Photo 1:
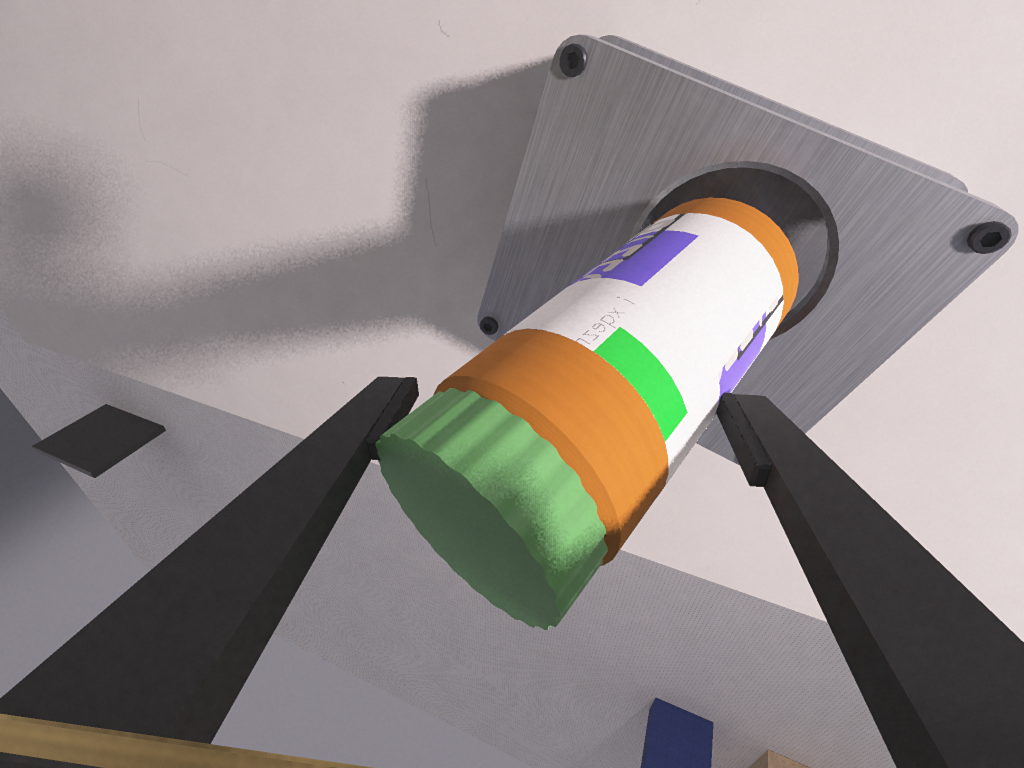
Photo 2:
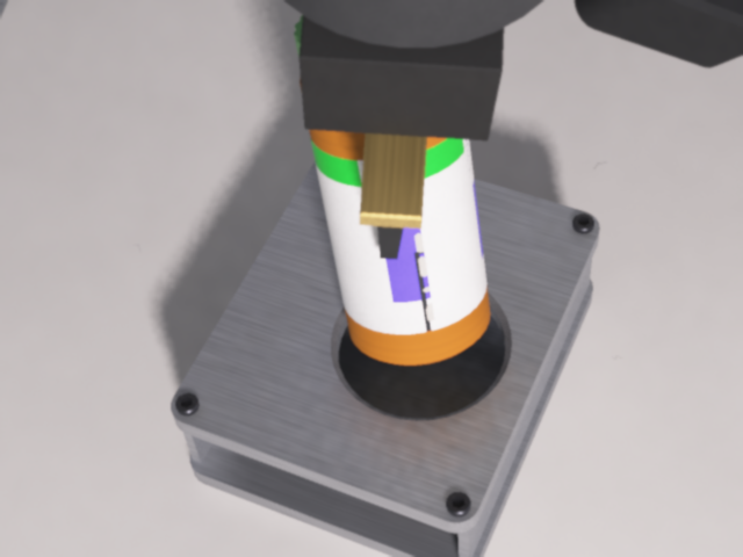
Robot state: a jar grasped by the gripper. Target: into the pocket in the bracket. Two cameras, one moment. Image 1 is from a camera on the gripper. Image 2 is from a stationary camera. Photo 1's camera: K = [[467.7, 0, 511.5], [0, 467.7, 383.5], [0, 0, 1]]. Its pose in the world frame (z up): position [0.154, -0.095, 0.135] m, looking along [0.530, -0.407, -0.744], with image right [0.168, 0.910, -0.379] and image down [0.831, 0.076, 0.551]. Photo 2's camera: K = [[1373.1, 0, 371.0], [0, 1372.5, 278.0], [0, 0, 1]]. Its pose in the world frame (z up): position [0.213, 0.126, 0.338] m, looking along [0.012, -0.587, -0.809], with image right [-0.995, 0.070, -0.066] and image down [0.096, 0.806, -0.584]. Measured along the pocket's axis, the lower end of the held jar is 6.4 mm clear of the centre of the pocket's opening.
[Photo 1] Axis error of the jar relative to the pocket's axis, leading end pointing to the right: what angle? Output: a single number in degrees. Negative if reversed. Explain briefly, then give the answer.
Leading end at (713, 273)
50 mm back along its center line: (616, 372)
If it were straight, that would be at (698, 372)
The difference has a component of 83.4 px to the left
At about 5.17 px/mm, that's 83.4 / 5.17 = 16.1 mm
Its tail end leans asin(16.1 / 50) = 19° that way, so its leading end points to the right
Answer: 19
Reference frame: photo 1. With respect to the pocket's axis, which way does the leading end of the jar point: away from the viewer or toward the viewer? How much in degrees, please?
5° toward
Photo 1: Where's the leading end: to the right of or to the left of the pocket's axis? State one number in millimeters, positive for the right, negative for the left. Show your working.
Leading end at (713, 273), pocket at (722, 265)
Gap along the axis ≈ 6.4 mm
Pushed straight in, it lands at (715, 265)
Its miss has a component of 7.3 px to the left
Scale that way ≈ 3.89 px/mm
Offset = 7.3 / 3.89 = 1.9 mm
Answer: -1.9
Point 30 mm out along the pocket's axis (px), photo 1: (716, 313)
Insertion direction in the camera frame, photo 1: [0.38, -0.55, 0.74]
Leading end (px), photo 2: (420, 324)
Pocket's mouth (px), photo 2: (420, 341)
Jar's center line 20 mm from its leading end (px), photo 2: (411, 269)
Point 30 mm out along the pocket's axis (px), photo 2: (416, 282)
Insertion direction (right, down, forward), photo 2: [0.07, 0.58, 0.81]
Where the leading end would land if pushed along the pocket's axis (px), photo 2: (421, 336)
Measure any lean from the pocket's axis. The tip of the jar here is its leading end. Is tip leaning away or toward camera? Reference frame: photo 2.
toward
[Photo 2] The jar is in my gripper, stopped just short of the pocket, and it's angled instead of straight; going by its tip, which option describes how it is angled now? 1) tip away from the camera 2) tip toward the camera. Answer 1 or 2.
2
